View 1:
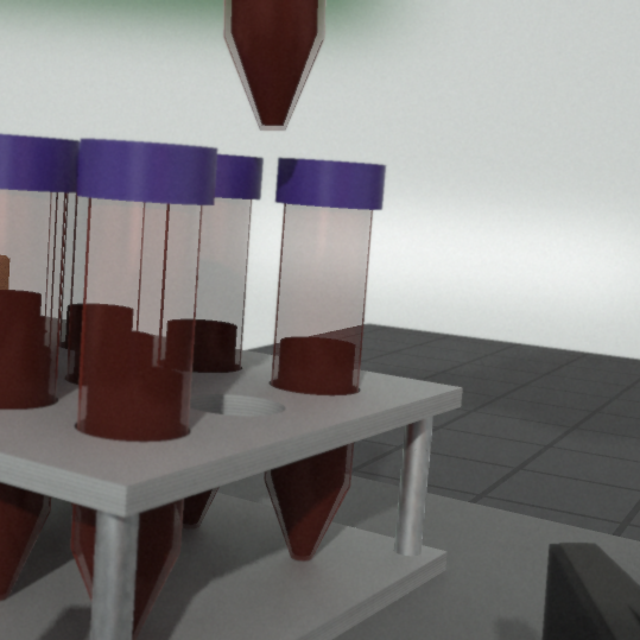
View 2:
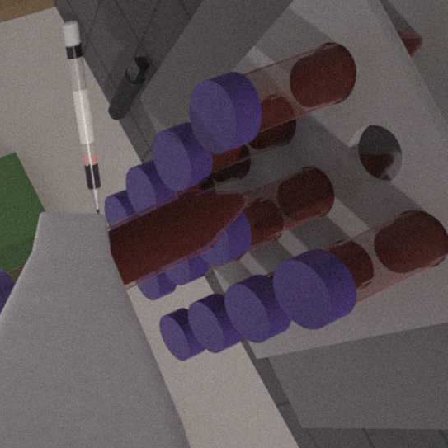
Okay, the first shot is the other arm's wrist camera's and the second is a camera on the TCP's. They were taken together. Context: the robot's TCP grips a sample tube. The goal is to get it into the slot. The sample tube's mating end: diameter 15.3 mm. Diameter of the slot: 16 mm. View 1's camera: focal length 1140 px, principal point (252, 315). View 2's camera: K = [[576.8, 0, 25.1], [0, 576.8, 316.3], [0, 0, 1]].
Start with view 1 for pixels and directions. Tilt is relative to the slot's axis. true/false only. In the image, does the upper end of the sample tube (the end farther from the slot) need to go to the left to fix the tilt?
false

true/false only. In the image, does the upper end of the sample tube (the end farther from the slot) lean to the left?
true

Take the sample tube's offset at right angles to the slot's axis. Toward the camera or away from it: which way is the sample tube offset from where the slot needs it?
Away

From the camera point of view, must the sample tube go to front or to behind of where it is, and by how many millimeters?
To front, 1 mm

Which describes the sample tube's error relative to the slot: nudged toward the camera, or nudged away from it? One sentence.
It's nudged away from the camera.

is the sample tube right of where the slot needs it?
yes
